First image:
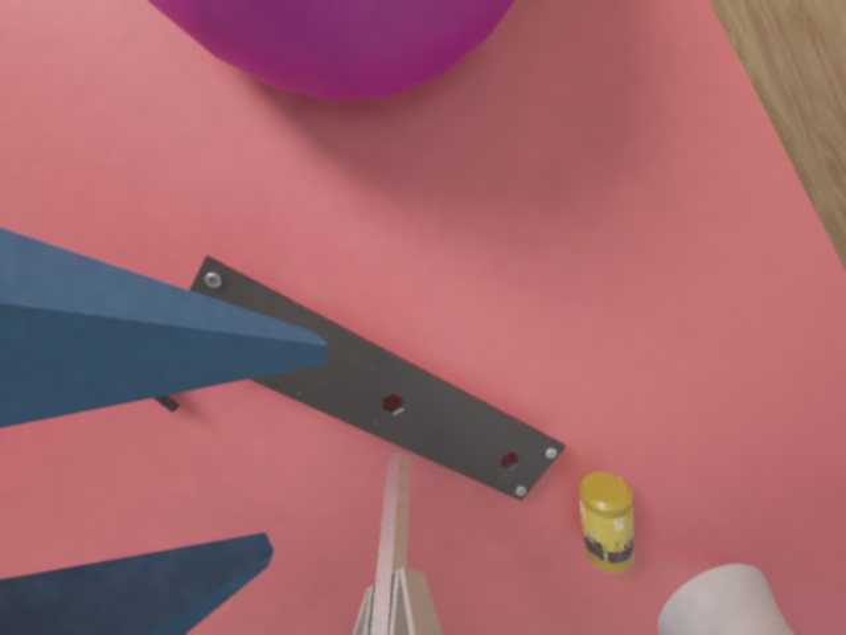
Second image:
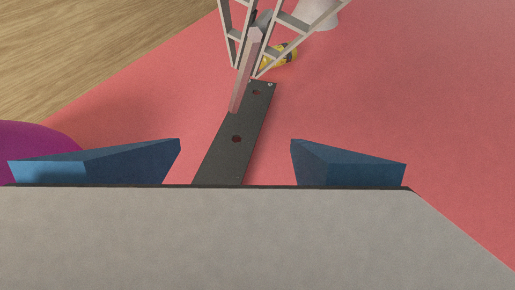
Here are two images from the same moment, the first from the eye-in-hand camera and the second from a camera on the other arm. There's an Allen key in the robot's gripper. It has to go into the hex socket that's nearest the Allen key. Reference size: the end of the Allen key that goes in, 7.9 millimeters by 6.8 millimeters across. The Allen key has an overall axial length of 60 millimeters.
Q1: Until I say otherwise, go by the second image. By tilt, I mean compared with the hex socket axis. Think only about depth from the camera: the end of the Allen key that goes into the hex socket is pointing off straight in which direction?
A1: Away from the camera
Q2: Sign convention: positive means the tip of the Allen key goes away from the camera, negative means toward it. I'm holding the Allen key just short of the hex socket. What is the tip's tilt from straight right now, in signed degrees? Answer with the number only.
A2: 6
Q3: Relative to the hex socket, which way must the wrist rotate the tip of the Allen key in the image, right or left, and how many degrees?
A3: Right, 17 degrees
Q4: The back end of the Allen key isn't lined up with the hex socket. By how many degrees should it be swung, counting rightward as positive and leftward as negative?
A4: -17°
